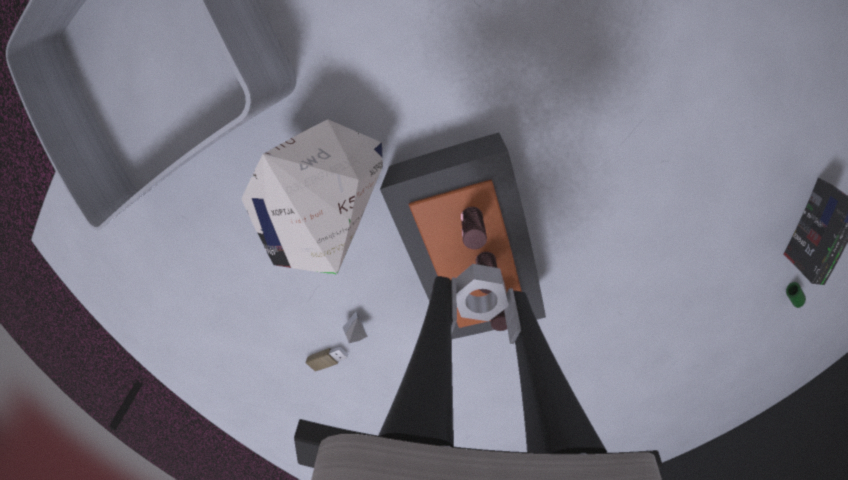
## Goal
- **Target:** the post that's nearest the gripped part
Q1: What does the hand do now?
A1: It's lined up and straight, so slide it straight on.
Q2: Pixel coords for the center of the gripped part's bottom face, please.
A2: [479, 284]
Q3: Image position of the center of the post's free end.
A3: [474, 239]
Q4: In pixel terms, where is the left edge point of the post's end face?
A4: [462, 241]
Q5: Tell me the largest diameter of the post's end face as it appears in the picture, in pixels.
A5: 24 px
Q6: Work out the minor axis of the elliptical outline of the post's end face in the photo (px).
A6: 20 px
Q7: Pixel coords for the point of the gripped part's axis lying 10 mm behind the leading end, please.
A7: [481, 301]
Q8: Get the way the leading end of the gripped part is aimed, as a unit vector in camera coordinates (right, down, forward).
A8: [0.05, -0.53, 0.85]
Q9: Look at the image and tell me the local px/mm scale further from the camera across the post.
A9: 1.8
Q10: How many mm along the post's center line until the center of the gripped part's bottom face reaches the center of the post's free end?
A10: 34.6 mm
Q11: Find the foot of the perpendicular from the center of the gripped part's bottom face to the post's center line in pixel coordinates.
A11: [479, 284]
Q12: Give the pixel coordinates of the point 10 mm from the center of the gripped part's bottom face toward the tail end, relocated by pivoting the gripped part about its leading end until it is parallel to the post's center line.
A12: [481, 301]
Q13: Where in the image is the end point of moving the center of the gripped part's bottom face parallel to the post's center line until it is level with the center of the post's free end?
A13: [474, 239]
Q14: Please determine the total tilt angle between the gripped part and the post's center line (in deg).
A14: 0.0°
